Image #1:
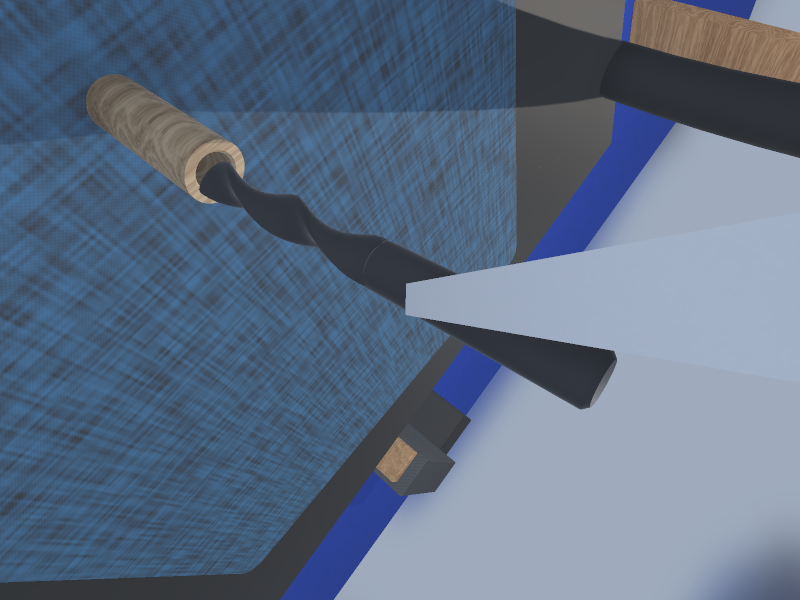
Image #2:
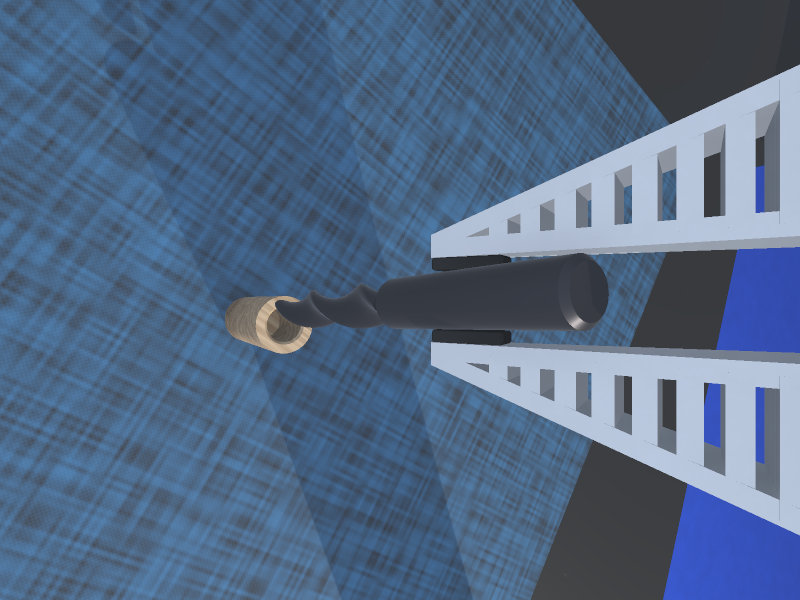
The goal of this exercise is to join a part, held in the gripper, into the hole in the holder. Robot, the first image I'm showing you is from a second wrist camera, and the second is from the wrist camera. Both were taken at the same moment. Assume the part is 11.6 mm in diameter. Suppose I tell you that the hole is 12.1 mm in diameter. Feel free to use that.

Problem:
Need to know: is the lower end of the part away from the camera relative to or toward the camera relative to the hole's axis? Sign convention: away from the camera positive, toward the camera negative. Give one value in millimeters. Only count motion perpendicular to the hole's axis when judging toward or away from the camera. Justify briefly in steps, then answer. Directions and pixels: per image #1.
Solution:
Image #1: leading end at (213, 177), hole at (215, 172)
Image #2: leading end at (290, 310), hole at (284, 324)
Let g be the gap along the axis, d the offset away from image #1's camera, and s the offset downward in image #1
s ≈ 1.5 mm
In image #1 it looks 0.3 mm out along the axis: 0.64 g + 0.77 d - 0.01 s = 0.3
In image #2 it looks -5.0 mm across the axis (down is positive): 0.99 d - 0.12 s = -5.0
Solving: g = 6.3 mm, d = -4.9 mm
Answer: -4.9

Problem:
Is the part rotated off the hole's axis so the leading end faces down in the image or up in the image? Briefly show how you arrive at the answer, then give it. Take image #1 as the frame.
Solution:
Leading end at (213, 177)
50 mm back along its center line: (336, 242)
If it were straight, that would be at (334, 262)
The difference has a component of 17.4 px up in the image
At about 4.25 px/mm, that's 17.4 / 4.25 = 4.1 mm
Its tail end leans asin(4.1 / 50) = 5° that way, so its leading end points down in the image
Answer: down

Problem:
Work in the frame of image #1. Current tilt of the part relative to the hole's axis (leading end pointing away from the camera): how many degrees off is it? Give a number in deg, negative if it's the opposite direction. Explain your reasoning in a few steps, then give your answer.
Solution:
Leading end at (213, 177)
50 mm back along its center line: (336, 242)
If it were straight, that would be at (334, 262)
The difference has a component of 8.4 px toward the camera
At about 2.49 px/mm, that's 8.4 / 2.49 = 3.4 mm
Its tail end leans asin(3.4 / 50) = 4° that way, so its leading end points away from the camera
Answer: +4
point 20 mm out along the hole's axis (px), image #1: (257, 201)
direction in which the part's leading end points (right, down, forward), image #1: [-0.76, -0.42, 0.50]
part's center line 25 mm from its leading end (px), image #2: (322, 308)
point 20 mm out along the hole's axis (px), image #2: (302, 327)
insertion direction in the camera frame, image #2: [-0.48, 0.00, 0.88]
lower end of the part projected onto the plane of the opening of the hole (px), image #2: (284, 309)
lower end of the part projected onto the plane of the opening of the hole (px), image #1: (201, 168)

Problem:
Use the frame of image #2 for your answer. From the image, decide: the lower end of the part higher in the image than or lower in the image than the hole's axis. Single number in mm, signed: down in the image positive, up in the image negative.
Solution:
-5.1

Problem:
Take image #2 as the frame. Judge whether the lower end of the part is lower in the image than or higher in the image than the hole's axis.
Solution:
higher
